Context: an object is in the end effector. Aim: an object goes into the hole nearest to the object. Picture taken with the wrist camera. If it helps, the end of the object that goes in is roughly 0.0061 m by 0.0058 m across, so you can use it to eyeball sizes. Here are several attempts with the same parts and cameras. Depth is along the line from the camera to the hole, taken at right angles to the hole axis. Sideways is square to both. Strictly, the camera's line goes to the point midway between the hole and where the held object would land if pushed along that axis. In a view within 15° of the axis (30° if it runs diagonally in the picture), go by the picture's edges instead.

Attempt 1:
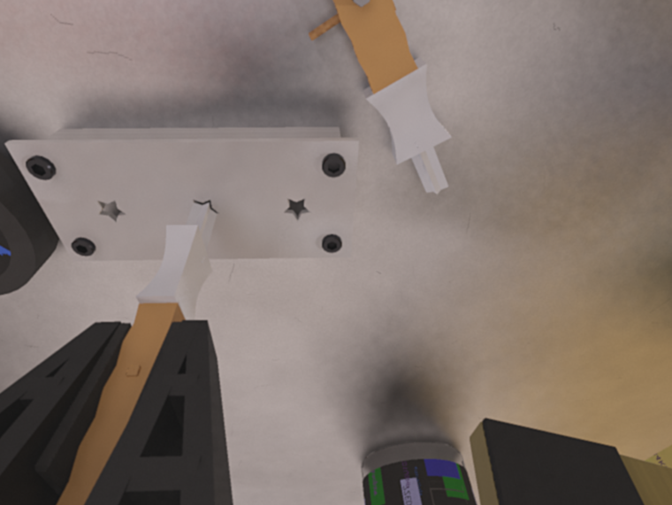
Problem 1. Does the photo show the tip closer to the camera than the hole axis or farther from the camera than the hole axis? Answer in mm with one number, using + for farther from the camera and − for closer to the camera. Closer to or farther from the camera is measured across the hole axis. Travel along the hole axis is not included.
-0.1
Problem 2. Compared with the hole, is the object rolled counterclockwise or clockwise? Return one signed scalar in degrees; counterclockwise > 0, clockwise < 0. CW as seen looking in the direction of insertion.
0
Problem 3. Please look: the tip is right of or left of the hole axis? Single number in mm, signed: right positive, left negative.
0.0
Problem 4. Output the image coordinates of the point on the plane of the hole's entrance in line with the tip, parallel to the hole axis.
[204, 209]
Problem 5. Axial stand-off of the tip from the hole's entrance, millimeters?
0.4 mm

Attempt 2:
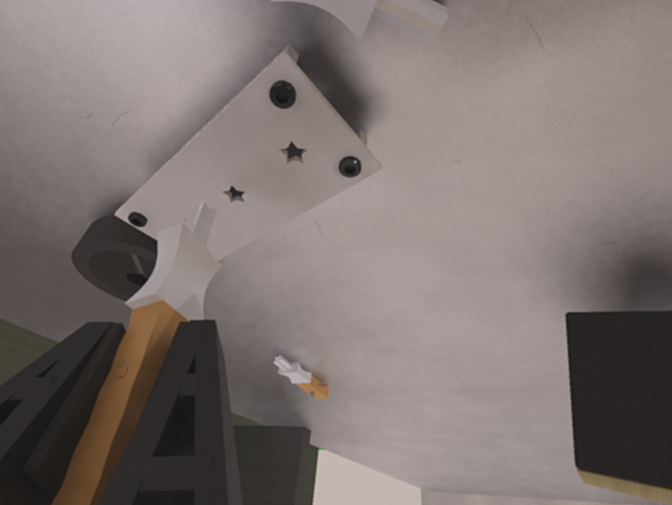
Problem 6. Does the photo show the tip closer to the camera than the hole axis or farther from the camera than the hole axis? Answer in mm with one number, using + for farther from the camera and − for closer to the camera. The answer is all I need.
-2.2
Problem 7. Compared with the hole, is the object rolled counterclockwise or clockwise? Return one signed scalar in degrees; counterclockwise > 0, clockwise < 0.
-18
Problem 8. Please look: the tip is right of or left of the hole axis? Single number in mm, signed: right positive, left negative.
-5.6
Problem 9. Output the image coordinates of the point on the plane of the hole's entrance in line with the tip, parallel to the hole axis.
[217, 181]
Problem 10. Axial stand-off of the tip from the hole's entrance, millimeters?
11.0 mm
